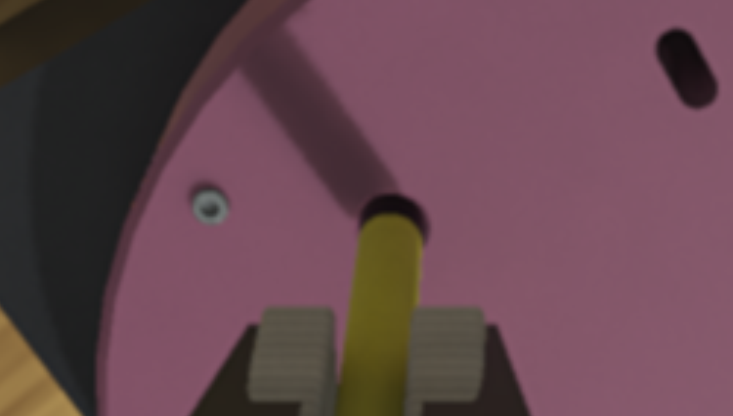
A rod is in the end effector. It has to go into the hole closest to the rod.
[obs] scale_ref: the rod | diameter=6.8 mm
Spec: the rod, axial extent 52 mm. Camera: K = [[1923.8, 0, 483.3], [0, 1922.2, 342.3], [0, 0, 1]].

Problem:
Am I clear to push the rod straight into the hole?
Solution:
Yes. It's lined up and straight, so guide it straight in.

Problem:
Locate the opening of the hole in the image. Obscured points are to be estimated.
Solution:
(391, 226)

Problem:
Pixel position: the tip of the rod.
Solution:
(389, 244)

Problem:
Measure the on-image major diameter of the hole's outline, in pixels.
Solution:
69 px

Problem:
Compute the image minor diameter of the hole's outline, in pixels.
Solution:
63 px

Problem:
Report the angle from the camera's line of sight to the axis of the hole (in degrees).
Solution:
23°

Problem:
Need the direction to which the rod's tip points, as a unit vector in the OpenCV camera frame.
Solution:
[0.00, -0.45, 0.90]

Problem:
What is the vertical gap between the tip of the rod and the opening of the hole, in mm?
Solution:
5 mm

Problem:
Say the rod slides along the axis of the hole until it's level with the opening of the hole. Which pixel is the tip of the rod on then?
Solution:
(391, 226)

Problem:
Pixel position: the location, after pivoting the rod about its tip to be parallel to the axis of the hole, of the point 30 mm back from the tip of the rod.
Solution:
(375, 373)
